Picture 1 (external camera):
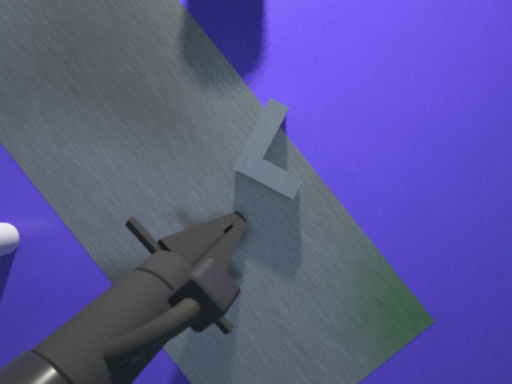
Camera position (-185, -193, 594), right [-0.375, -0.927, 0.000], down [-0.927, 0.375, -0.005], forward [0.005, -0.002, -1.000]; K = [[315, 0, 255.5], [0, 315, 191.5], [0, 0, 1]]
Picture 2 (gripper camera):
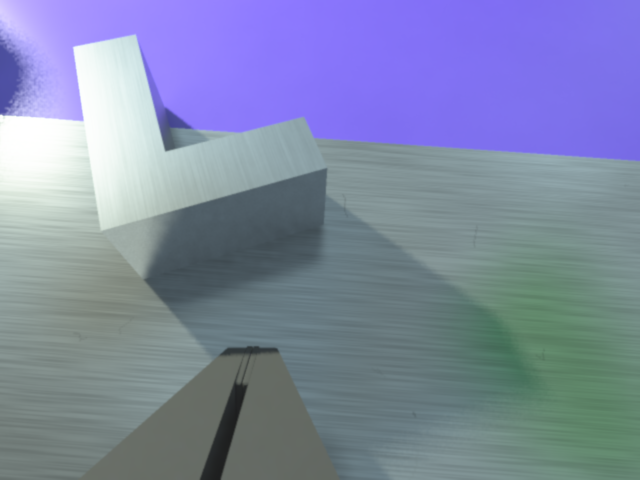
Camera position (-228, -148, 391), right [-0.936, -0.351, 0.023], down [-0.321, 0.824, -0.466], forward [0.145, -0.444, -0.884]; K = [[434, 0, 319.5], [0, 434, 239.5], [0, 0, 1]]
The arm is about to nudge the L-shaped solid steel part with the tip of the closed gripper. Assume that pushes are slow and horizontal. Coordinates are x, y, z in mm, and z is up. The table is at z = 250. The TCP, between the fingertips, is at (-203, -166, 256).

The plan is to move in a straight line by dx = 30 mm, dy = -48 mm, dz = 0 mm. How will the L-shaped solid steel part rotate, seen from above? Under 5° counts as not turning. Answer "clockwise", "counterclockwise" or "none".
counterclockwise
